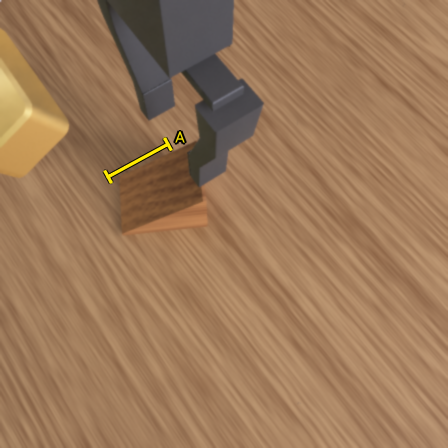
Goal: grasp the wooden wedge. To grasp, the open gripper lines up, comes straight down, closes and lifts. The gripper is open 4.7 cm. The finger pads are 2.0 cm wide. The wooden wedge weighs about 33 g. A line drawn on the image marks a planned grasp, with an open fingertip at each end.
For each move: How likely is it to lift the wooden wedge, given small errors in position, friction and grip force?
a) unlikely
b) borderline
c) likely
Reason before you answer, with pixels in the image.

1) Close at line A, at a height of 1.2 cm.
Open fingertips: (108, 176) and (167, 144)
Way in: clear.
The fingers overlap it by 0.7 cm from their tips.
They meet a corner or a slope.
That's too steep for friction to hold.
Answer: a
